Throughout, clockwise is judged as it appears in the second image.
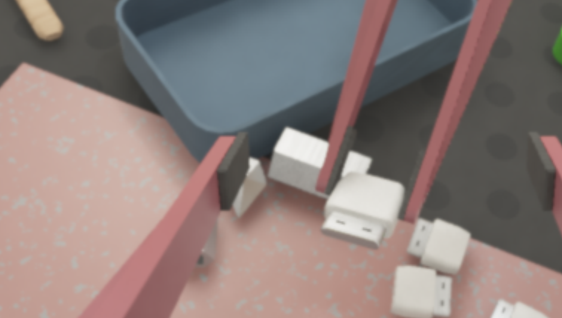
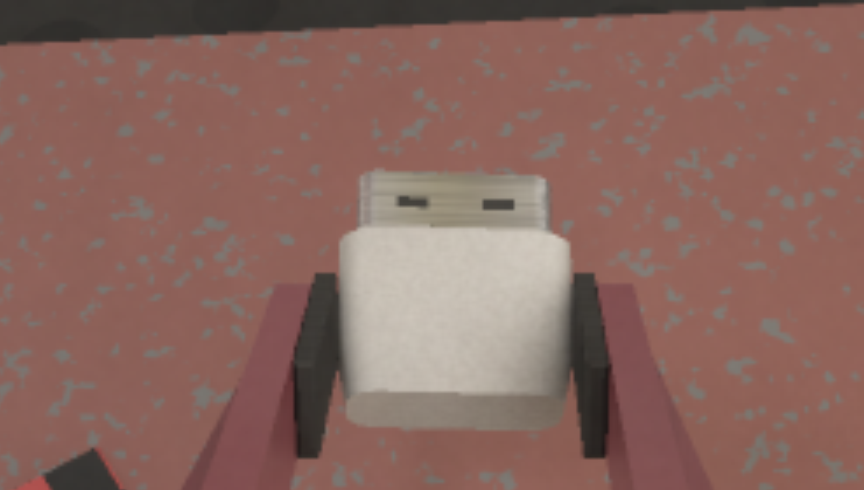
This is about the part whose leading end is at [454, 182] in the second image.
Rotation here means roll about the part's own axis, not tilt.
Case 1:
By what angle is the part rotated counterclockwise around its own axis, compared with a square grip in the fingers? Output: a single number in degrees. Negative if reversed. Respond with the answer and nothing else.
-5
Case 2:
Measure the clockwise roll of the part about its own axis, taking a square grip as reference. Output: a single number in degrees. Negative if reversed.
5
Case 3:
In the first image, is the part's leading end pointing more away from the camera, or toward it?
Toward
